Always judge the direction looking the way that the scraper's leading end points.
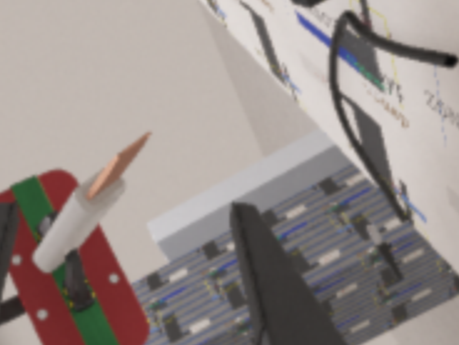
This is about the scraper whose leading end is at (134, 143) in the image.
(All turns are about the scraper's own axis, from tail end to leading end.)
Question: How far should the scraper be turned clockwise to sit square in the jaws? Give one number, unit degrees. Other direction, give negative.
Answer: -15
